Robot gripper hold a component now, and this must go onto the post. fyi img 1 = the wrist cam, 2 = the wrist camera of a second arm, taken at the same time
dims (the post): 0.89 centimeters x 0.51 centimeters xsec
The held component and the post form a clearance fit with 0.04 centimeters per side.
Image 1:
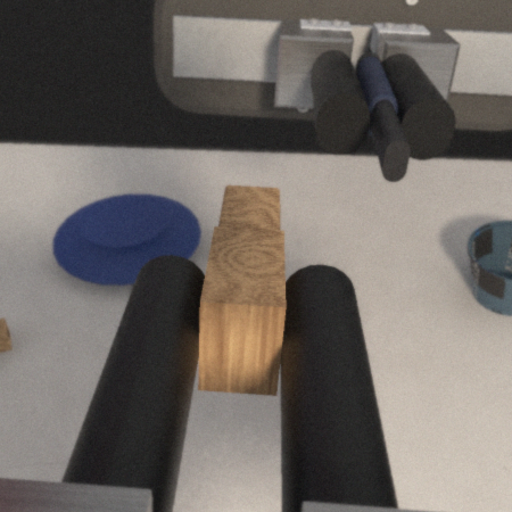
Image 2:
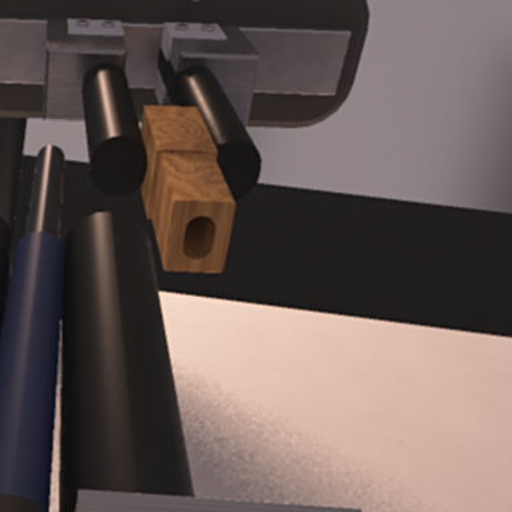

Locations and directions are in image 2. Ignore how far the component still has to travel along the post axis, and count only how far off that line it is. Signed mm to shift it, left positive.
26.6 mm

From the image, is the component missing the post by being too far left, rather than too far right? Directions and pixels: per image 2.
No

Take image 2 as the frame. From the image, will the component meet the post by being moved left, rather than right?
Yes

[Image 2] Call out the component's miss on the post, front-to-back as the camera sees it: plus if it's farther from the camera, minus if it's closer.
+19.3 mm

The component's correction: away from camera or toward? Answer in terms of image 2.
Toward the camera.

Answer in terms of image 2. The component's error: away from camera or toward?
Away from the camera.

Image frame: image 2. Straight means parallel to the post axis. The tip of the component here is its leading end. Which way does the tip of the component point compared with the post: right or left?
Right

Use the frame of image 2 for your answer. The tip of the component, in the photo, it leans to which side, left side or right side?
right
